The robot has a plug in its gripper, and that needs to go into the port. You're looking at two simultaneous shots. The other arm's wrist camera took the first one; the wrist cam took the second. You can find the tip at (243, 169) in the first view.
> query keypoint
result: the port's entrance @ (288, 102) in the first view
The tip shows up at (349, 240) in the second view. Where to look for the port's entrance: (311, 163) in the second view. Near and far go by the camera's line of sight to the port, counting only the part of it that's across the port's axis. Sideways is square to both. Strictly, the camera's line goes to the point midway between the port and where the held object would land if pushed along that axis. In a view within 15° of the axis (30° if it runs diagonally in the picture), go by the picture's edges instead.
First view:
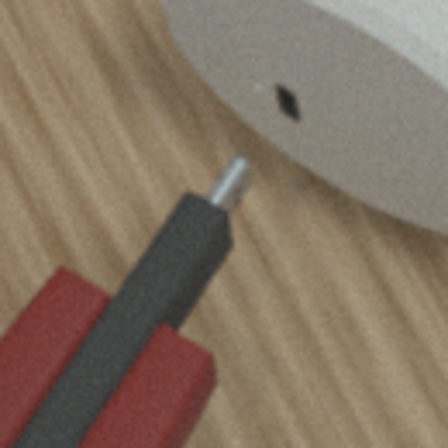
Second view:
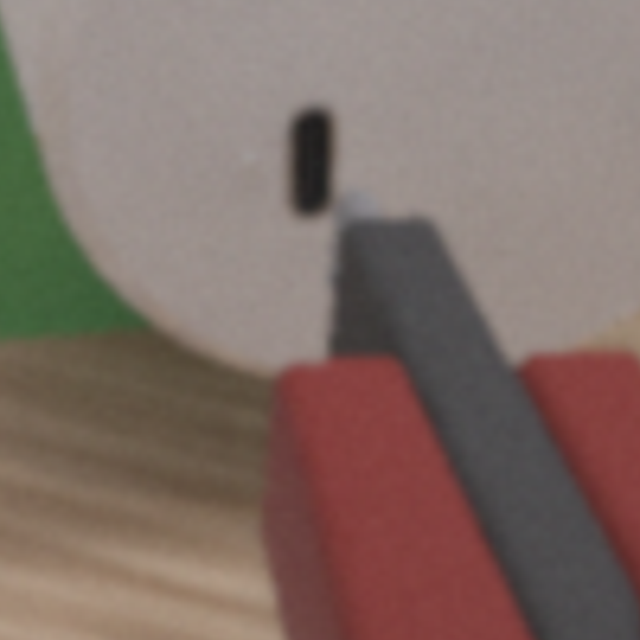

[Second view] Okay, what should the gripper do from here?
Turn the plug 4° counterclockwise, as seen from its rear end. Then push it straight in.
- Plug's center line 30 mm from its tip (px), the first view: (102, 380)
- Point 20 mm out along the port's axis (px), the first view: (198, 236)
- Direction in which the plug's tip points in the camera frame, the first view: [0.49, -0.79, 0.36]
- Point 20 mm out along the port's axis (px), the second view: (390, 324)
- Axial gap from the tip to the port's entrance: 10.1 mm
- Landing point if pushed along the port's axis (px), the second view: (311, 163)
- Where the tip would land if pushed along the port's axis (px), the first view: (288, 102)
